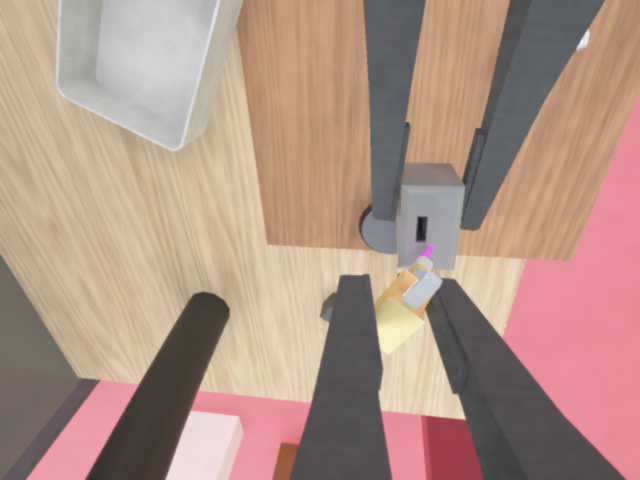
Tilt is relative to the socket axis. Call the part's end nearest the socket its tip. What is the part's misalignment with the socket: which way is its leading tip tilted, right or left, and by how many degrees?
Right, 17 degrees
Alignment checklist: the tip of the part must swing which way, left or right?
left
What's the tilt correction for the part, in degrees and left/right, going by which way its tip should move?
17° left
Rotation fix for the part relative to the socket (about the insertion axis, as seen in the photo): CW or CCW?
CCW
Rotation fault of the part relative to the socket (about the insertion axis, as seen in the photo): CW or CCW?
CW
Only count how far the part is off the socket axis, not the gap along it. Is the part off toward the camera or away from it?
away
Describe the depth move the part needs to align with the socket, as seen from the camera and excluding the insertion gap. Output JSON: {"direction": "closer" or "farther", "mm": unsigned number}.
{"direction": "closer", "mm": 8.3}
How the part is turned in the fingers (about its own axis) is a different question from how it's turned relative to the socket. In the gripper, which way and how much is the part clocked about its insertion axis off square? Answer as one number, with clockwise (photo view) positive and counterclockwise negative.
26°
